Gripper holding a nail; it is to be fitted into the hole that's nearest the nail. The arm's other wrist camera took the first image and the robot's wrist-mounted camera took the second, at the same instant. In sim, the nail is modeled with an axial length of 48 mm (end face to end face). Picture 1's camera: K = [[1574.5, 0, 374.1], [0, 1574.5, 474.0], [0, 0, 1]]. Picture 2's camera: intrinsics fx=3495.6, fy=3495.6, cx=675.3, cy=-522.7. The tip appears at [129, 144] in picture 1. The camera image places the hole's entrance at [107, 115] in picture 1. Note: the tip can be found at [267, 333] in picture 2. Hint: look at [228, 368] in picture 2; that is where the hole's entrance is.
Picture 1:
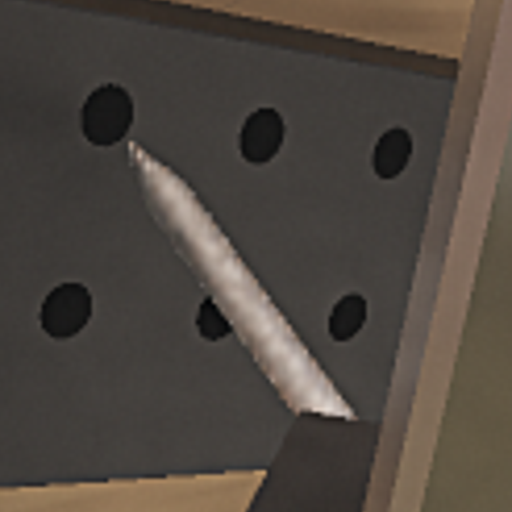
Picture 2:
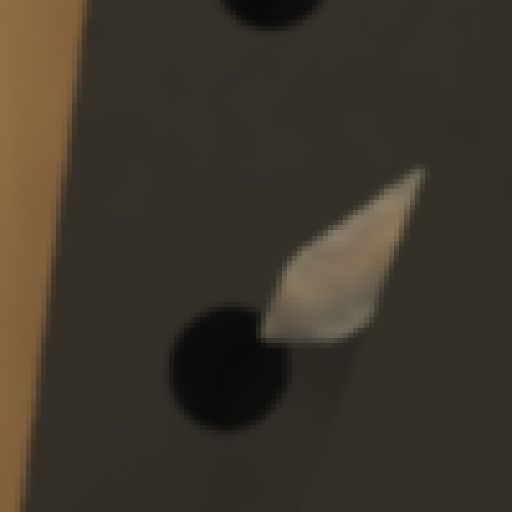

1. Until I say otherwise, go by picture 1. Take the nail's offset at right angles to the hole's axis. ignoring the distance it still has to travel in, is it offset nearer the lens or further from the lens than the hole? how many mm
further from the lens, 2 mm

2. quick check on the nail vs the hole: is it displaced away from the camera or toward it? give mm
away from the camera, 2 mm

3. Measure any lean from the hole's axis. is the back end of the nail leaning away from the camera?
yes

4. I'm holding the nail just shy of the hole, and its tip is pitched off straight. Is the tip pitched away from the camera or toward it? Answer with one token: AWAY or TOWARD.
TOWARD

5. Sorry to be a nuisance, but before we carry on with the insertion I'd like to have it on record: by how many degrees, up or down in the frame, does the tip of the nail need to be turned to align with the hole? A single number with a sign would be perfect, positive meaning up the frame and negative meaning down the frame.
-26°
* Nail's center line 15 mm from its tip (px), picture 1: [225, 277]
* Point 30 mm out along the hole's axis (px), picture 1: [333, 224]
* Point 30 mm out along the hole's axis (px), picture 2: [103, 285]
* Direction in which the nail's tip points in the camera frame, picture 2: [-0.50, 0.46, 0.73]
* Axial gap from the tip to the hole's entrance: 2 mm
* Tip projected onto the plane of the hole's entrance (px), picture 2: [272, 337]
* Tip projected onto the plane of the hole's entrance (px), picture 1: [116, 137]

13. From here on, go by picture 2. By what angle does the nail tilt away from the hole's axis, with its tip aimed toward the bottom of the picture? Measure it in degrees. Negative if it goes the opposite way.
11

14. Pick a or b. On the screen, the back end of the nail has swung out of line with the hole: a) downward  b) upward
b

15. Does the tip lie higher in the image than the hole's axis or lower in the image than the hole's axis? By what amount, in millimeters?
Higher, 1 mm

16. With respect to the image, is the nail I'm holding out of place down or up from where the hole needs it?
up
